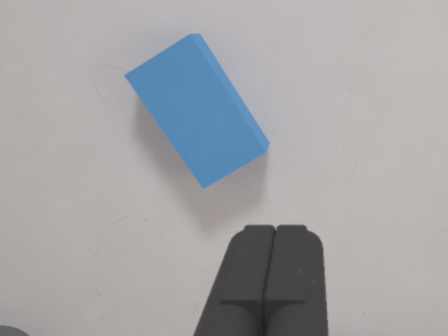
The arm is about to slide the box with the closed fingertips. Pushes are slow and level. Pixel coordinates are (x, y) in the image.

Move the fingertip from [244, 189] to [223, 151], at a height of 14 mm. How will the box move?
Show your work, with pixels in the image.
In the image, it goes mostly up.
The center of mass is at [201, 111].
The push's line passes through the center of mass.
Pushing up, through the center of mass, slides it with almost no turn.
Answer: It slides along with almost no turn.
